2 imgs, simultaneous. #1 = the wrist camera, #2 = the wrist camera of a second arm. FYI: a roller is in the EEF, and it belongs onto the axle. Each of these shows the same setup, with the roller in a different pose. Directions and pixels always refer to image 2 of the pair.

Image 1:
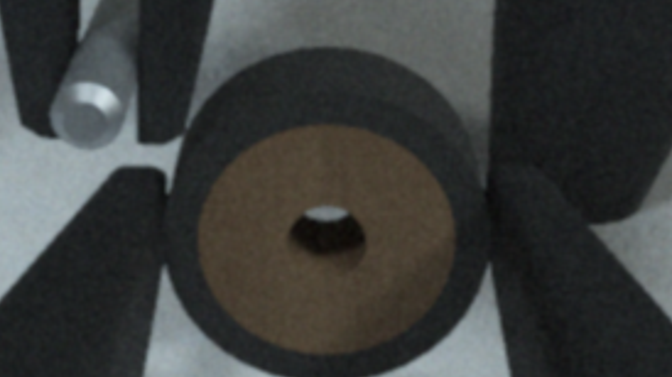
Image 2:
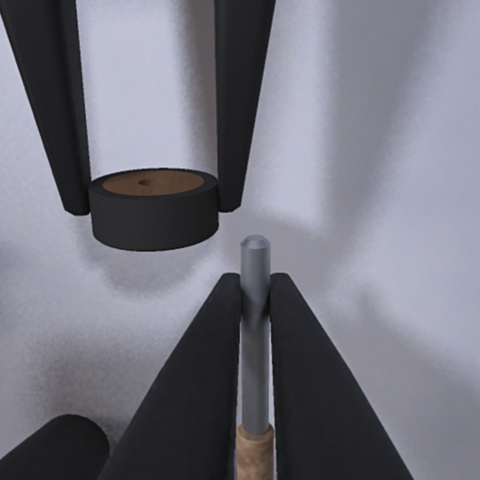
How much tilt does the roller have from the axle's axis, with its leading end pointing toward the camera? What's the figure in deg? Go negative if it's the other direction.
0
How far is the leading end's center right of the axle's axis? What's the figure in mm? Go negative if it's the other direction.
-28
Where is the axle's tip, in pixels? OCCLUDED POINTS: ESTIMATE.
(255, 237)
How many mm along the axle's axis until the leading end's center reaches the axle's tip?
0 mm

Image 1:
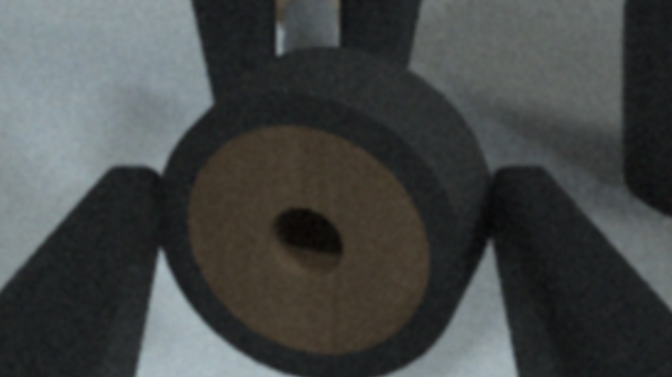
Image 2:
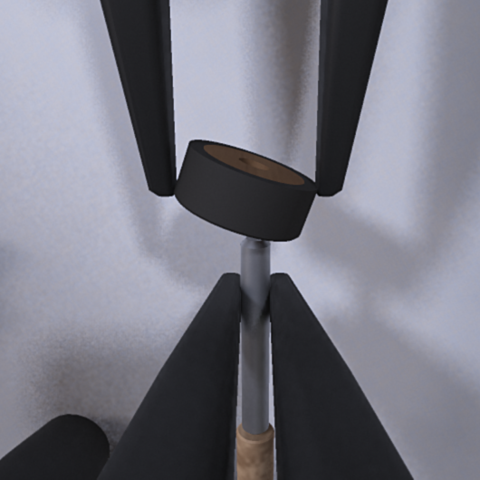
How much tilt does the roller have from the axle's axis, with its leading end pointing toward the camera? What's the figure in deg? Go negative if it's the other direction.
2
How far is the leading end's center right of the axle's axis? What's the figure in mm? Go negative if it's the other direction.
-5
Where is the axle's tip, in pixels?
(255, 237)
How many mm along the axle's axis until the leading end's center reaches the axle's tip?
8 mm

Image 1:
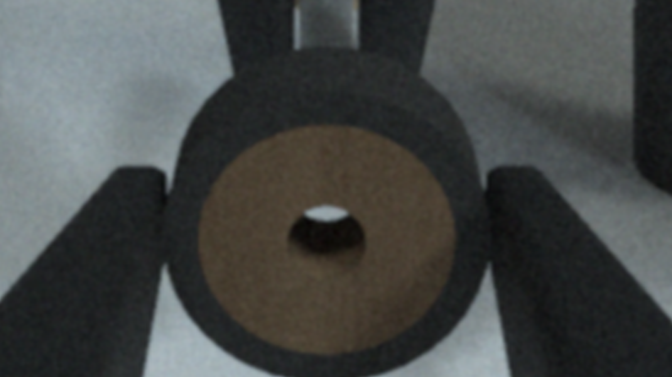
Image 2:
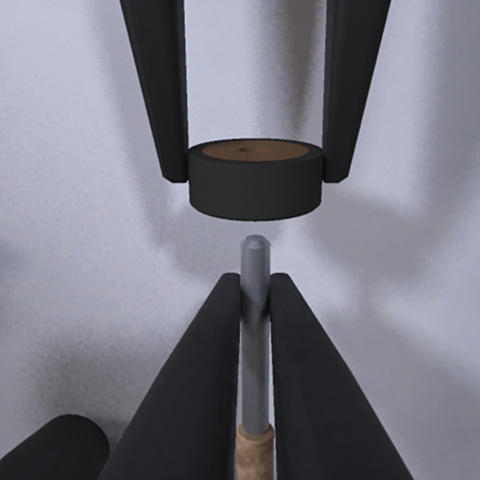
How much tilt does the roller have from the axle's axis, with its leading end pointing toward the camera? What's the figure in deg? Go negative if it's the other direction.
0
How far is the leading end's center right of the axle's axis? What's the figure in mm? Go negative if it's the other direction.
0
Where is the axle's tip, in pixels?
(255, 237)
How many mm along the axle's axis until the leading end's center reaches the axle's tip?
11 mm
